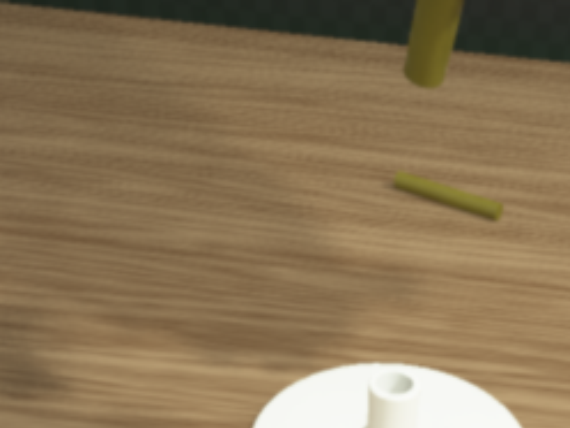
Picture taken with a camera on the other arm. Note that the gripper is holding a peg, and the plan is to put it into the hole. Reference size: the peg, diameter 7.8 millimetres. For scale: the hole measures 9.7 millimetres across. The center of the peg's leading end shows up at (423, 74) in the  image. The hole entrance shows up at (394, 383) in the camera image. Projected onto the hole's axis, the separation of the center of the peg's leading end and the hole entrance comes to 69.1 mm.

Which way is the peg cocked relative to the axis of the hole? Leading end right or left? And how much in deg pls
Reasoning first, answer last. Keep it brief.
Leading end at (423, 74)
10 mm back along its center line: (435, 20)
If it were straight, that would be at (428, 11)
The difference has a component of 7.8 px right
At about 5.68 px/mm, that's 7.8 / 5.68 = 1.4 mm
Its back end leans asin(1.4 / 10) = 8° that way, so its leading end points left
Final answer: left, 8°
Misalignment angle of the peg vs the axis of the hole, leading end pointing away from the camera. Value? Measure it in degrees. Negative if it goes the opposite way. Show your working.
If it were straight, the peg would be seen about 74° from end-on
It's seen about 57° from end-on
Its back end leans 74 - 57 = 17° closer to the camera, so its leading end points farther from the camera
Final answer: 17
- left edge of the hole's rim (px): (375, 381)
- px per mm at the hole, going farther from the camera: 2.4
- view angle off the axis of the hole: 55°
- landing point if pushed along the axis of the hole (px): (400, 384)
